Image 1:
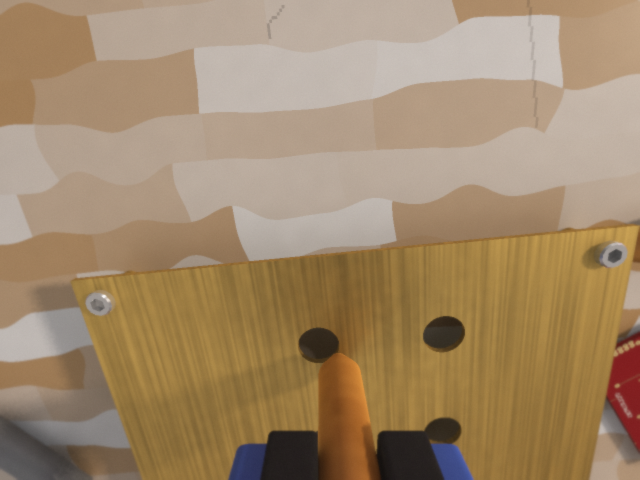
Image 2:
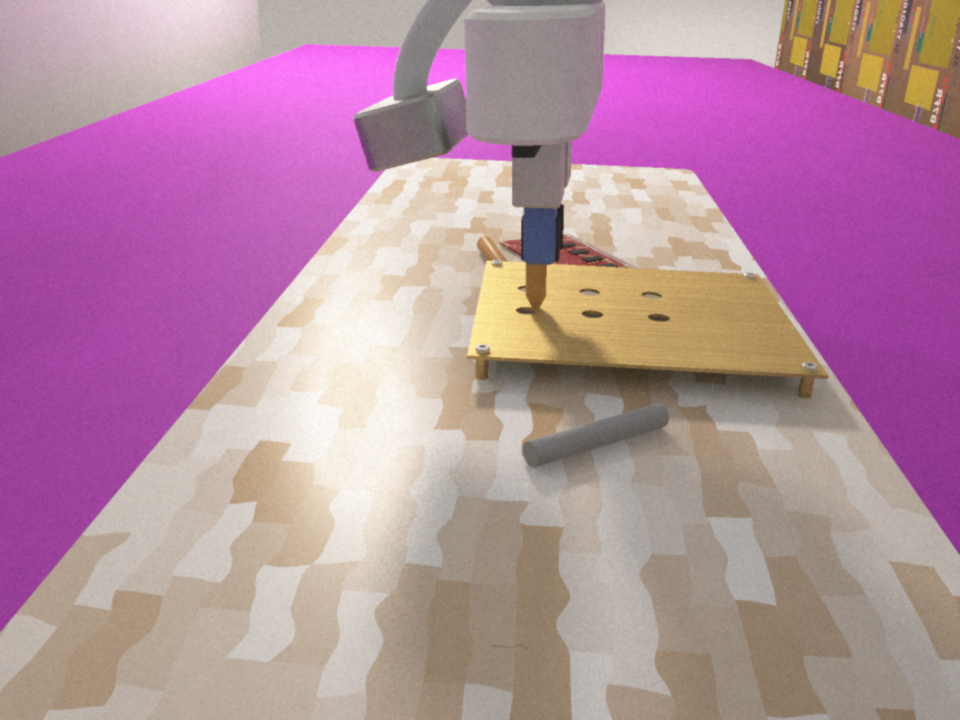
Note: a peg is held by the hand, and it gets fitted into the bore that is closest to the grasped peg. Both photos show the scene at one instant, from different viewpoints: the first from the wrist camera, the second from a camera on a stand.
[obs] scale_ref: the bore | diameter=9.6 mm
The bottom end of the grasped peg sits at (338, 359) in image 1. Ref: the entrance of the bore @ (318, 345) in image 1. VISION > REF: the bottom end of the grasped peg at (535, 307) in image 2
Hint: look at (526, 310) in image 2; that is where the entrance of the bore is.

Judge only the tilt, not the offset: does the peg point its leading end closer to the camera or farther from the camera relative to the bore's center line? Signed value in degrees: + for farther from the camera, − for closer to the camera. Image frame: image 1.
3
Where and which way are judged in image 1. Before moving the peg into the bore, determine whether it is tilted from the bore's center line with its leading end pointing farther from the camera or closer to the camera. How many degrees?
farther, 3°
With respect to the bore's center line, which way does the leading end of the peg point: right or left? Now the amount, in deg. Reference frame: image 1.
0°
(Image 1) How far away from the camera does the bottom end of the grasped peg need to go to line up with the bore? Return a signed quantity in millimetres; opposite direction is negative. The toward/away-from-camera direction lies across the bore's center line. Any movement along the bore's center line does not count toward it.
-3.8
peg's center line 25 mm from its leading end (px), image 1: (347, 456)
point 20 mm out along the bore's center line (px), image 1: (318, 416)
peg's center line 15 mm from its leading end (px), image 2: (536, 274)
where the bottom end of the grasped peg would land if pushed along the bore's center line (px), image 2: (535, 307)
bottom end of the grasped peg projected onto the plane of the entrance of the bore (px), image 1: (338, 358)
